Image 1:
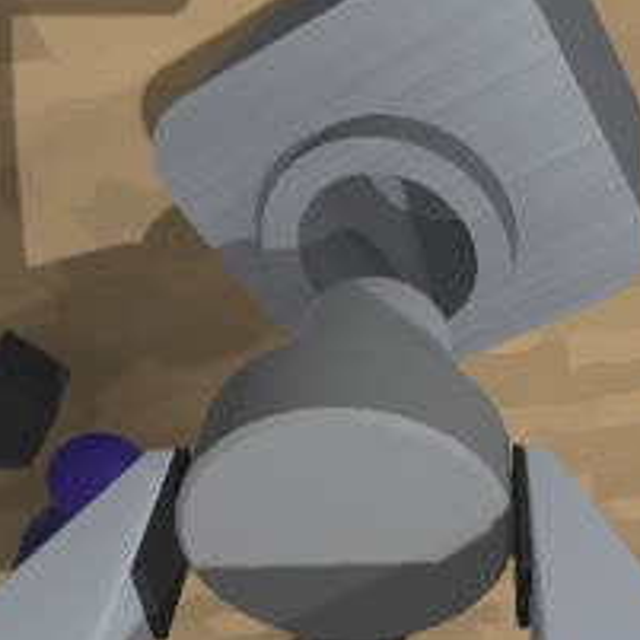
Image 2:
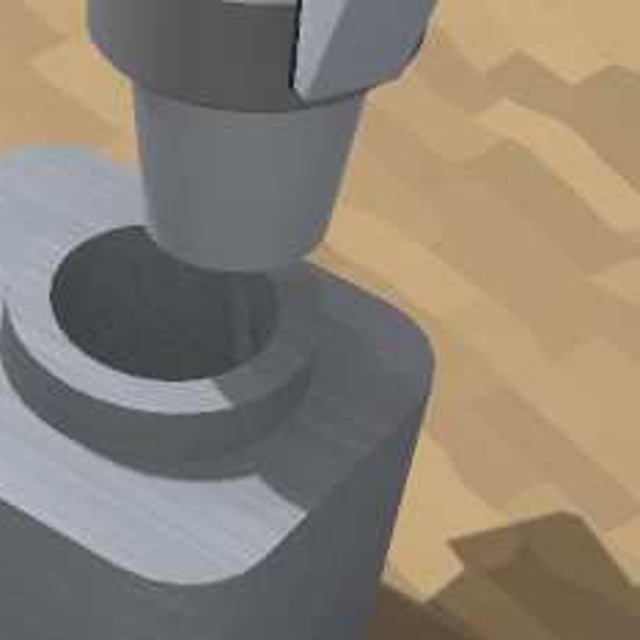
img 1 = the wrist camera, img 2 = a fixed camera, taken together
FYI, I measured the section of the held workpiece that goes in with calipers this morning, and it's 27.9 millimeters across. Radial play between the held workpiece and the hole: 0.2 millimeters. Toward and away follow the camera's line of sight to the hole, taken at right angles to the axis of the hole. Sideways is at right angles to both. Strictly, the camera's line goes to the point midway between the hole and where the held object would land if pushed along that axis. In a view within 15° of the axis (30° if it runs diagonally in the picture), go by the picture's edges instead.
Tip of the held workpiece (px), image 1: (376, 339)
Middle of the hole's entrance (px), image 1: (387, 258)
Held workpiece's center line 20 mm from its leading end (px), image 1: (365, 421)
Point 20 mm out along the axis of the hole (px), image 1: (358, 327)
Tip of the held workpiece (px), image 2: (235, 219)
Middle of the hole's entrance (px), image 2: (164, 301)
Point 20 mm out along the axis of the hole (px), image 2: (185, 178)
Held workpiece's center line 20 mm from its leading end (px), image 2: (249, 78)
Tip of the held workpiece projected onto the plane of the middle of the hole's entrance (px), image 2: (222, 286)
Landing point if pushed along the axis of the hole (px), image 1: (391, 301)

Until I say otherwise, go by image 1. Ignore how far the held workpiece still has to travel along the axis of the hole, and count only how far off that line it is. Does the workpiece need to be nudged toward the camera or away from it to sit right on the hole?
Toward it

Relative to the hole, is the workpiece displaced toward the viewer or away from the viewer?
Away from the viewer

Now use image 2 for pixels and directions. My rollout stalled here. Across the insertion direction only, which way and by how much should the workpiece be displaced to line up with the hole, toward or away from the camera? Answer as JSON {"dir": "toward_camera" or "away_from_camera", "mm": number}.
{"dir": "toward_camera", "mm": 4.3}

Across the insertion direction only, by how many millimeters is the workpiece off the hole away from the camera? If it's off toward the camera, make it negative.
+4.3 mm
